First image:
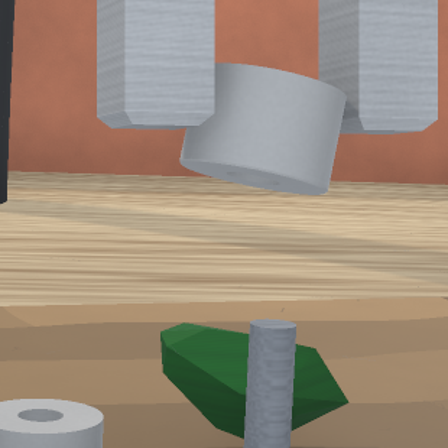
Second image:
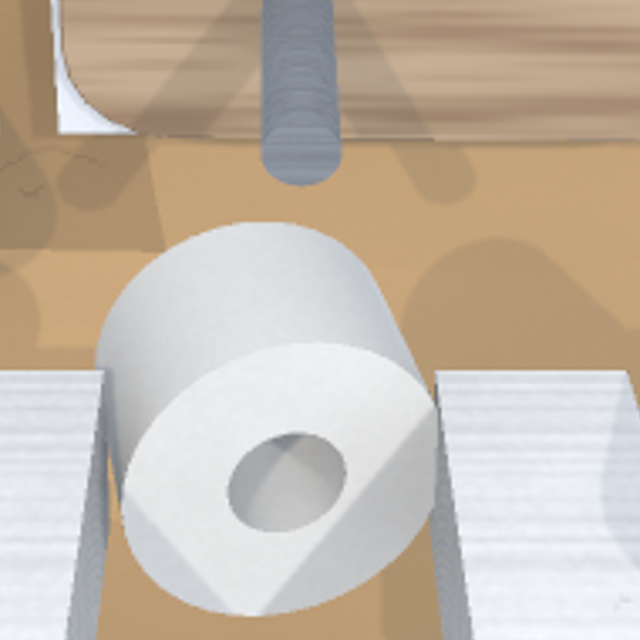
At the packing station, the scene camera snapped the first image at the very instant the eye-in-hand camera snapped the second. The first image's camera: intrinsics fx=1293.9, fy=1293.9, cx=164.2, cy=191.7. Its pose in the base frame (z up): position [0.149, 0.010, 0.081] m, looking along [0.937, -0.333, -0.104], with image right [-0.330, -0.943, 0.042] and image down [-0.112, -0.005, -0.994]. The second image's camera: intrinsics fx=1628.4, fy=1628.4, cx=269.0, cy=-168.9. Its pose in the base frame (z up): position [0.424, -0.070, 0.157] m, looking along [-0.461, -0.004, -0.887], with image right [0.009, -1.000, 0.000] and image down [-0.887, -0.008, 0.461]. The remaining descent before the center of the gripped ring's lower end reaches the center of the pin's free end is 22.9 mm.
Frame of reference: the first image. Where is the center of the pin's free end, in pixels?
(273, 323)
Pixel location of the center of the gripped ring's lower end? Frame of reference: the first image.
(252, 178)
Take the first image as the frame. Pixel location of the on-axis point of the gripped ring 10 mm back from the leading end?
(265, 115)
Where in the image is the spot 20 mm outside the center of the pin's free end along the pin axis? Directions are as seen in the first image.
(279, 196)
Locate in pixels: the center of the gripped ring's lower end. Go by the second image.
(242, 348)
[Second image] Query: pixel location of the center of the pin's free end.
(301, 154)
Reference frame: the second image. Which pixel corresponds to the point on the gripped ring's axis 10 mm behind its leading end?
(271, 435)
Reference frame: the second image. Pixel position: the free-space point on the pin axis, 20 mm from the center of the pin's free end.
(305, 315)
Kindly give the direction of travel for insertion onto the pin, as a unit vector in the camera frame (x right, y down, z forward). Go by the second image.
[0.00, -0.46, 0.89]
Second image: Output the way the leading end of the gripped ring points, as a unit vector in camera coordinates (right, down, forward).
[-0.22, -0.33, 0.92]
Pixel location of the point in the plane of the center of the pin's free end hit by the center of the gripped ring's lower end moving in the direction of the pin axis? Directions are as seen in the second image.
(246, 159)
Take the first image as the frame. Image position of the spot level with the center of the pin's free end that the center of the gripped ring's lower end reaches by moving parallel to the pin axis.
(245, 325)
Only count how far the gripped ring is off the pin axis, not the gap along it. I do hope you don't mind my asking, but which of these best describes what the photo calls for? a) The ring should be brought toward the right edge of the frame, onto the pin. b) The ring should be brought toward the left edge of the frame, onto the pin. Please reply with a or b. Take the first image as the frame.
a
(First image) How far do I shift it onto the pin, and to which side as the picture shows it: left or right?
4.3 mm to the right
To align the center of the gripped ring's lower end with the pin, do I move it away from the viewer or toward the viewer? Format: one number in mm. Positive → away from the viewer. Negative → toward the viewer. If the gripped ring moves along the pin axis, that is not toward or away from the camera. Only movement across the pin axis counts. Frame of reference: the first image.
+2.6
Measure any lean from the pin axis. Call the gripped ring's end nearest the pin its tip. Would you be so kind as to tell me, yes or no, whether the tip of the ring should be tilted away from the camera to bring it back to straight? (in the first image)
Yes
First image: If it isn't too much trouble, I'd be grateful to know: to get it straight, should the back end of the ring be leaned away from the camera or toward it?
Toward
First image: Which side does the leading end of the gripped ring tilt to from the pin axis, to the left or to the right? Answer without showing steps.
left
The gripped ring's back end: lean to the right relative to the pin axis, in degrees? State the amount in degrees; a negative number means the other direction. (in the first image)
+9
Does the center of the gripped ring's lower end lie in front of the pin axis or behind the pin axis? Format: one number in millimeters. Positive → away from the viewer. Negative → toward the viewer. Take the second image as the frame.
+0.6
